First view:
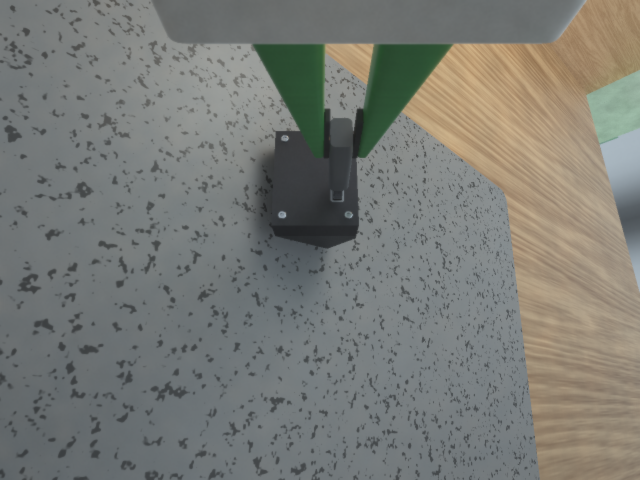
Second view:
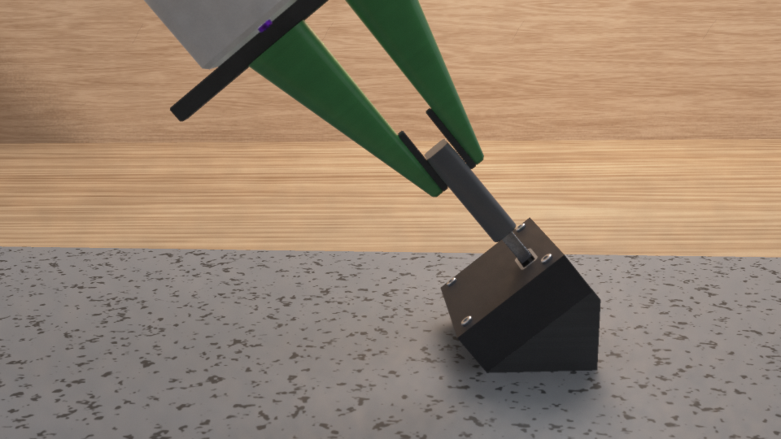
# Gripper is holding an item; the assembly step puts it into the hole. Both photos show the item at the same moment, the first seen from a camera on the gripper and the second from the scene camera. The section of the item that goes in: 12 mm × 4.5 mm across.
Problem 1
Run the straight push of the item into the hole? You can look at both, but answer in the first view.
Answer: Yes. It's lined up and straight, so guide it straight in.
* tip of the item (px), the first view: (337,188)
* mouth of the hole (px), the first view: (337,189)
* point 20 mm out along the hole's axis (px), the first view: (338,171)
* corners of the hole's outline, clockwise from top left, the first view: (332,179), (341,179), (342,200), (332,200)
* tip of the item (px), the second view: (524,255)
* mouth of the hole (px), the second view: (526,258)
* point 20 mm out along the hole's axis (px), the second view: (492,216)
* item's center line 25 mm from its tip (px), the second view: (480,203)
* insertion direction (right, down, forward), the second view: [0.63, 0.75, 0.20]
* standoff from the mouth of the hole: 1.4 mm
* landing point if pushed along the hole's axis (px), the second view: (526,258)
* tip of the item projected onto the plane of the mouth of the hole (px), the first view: (337,190)
